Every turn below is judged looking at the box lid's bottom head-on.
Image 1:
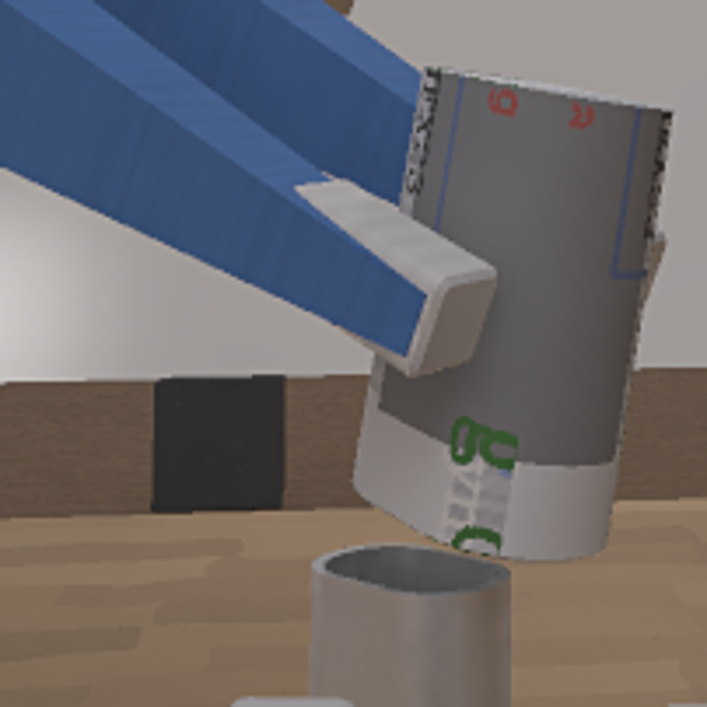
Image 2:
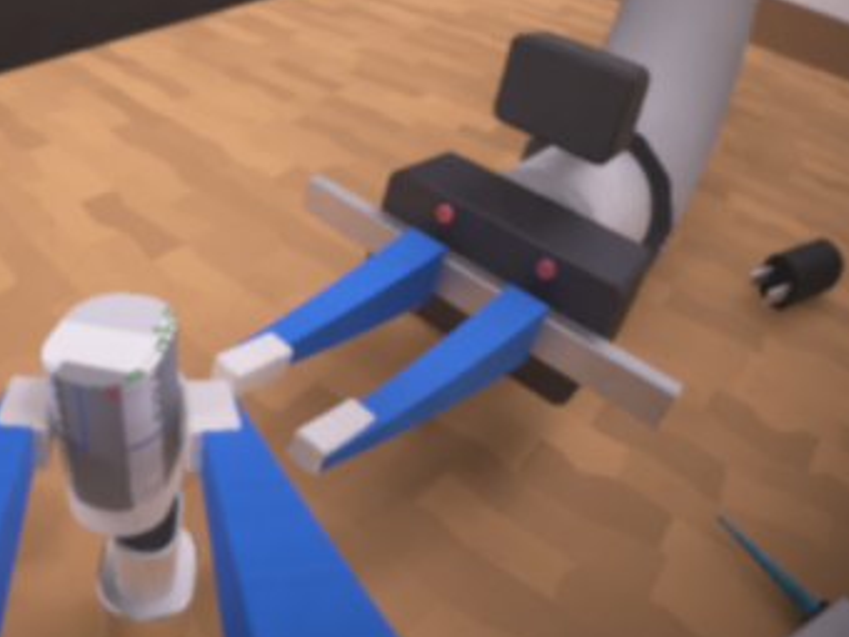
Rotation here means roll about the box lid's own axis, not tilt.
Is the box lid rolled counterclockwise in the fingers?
Yes
